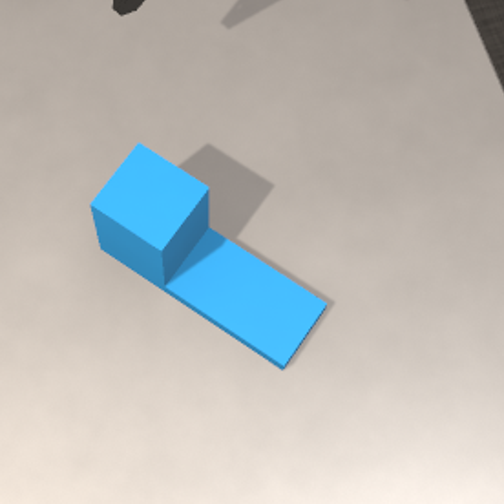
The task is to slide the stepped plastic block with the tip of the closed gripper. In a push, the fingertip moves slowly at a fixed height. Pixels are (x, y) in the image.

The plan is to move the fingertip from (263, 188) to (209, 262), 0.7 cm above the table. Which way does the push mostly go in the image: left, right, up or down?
down

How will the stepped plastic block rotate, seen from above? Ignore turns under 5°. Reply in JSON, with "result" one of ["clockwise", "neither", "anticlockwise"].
{"result": "clockwise"}
